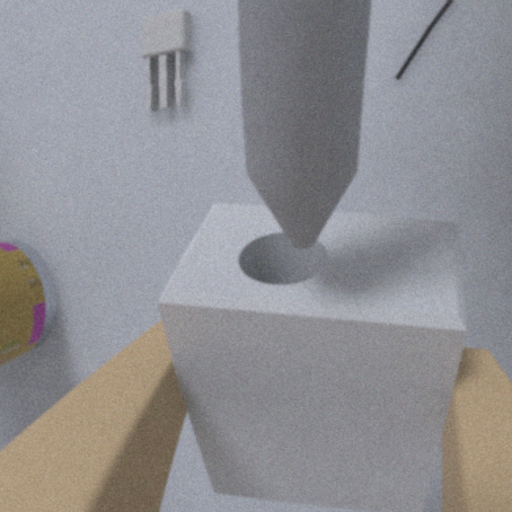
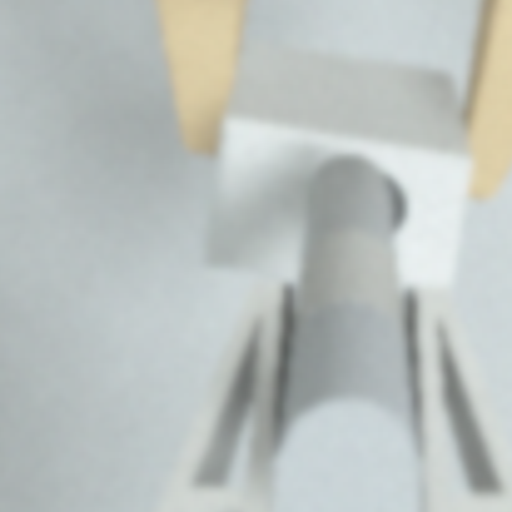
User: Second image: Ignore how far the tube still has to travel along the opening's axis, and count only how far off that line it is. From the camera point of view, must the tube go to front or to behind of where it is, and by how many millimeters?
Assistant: To behind, 8.3 mm
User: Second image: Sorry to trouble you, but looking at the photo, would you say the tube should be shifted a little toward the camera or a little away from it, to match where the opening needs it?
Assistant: away
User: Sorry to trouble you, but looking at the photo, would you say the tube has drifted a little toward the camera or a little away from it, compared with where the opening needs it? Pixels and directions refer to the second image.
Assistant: toward
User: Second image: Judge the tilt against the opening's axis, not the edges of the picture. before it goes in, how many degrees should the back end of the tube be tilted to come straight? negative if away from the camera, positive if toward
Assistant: -7°
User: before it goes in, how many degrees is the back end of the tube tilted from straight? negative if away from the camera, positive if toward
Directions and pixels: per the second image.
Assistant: +7°
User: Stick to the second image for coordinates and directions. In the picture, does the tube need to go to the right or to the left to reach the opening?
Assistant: It needs to go to the right.
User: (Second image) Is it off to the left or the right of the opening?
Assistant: left
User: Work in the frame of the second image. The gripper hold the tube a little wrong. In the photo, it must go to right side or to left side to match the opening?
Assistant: Right side
